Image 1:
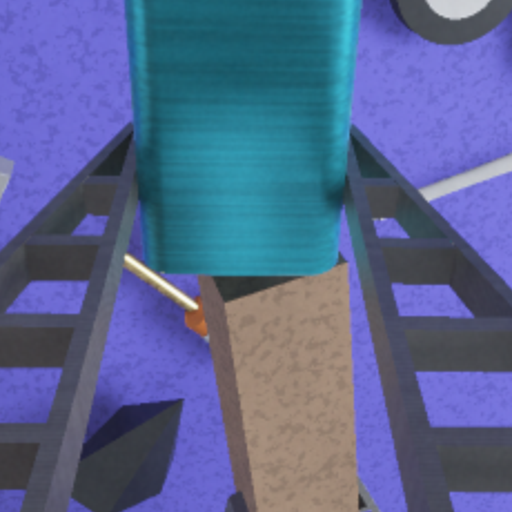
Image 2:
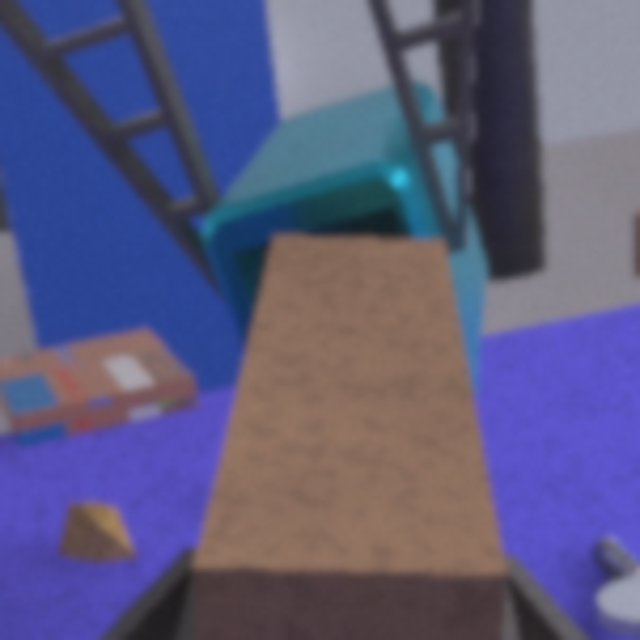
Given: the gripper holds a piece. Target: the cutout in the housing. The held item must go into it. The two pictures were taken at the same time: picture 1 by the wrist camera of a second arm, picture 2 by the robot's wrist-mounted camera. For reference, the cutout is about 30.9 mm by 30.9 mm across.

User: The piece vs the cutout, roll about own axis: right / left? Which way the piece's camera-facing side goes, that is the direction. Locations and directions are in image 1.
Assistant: right
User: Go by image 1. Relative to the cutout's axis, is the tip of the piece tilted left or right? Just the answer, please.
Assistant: left
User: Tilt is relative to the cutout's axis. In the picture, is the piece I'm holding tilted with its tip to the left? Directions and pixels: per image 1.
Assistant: Yes
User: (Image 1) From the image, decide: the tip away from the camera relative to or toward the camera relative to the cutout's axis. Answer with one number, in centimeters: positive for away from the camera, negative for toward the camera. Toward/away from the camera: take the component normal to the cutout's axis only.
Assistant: 0.0
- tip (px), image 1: [263, 244]
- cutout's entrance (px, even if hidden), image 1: [244, 213]
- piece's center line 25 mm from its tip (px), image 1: [272, 322]
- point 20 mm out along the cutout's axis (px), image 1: [243, 280]
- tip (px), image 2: [357, 318]
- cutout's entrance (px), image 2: [338, 308]
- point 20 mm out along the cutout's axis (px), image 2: [323, 349]
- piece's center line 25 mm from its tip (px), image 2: [356, 371]
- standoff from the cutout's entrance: 0.9 cm
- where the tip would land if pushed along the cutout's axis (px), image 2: [363, 301]
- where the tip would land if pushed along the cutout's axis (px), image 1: [264, 213]
